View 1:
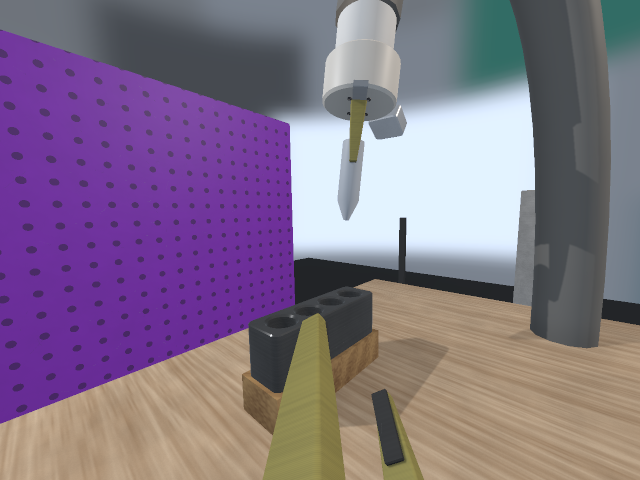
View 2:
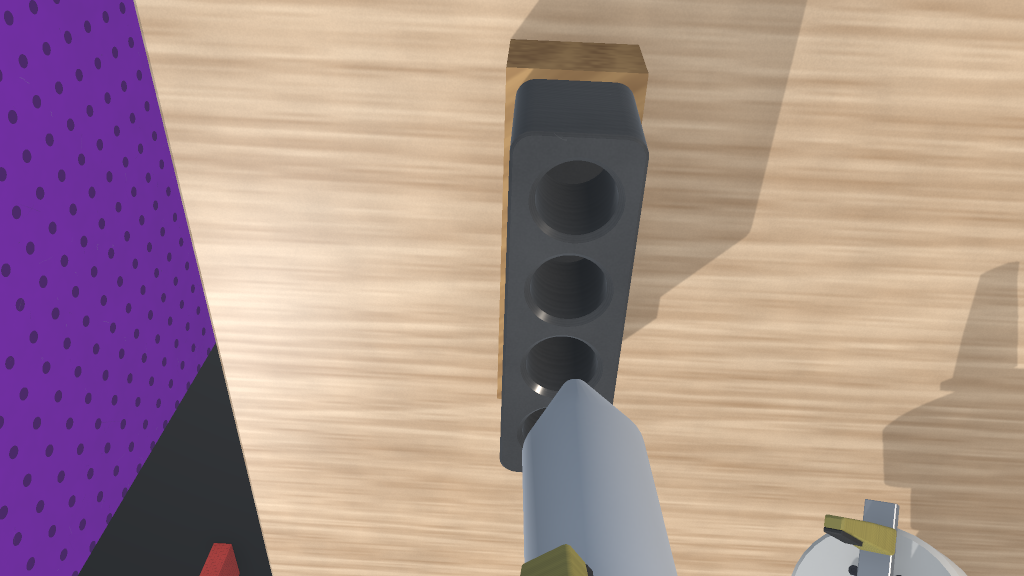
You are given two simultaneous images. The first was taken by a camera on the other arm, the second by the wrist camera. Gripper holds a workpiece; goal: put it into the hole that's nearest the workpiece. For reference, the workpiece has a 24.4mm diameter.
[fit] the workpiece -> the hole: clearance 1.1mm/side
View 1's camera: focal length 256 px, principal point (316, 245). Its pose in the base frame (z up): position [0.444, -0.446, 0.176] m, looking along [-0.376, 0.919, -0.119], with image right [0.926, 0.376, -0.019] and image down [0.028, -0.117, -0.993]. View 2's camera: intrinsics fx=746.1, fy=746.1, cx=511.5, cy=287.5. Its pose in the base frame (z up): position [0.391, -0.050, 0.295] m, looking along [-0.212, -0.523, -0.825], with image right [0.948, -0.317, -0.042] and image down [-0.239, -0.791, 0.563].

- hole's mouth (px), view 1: (349, 293)
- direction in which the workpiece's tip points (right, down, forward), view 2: [0.00, -0.46, 0.89]
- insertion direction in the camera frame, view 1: [0.02, 0.99, 0.12]
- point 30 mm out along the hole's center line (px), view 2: (579, 251)
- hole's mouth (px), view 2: (576, 201)
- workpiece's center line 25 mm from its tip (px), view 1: (348, 198)
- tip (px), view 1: (345, 220)
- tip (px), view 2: (574, 390)
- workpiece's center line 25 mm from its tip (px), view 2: (584, 464)

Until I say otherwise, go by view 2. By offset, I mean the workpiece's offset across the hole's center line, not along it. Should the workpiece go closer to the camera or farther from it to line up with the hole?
Closer
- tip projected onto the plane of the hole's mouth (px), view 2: (567, 207)

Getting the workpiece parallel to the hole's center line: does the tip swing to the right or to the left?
right

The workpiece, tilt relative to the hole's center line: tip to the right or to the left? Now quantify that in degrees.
3.2° left
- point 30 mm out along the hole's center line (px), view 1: (349, 268)
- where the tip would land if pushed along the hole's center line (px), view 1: (346, 293)

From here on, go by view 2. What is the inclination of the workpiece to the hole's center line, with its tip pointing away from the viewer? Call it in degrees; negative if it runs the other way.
6.6

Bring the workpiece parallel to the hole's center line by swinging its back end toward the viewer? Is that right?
no

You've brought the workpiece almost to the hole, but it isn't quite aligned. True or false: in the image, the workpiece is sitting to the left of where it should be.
True
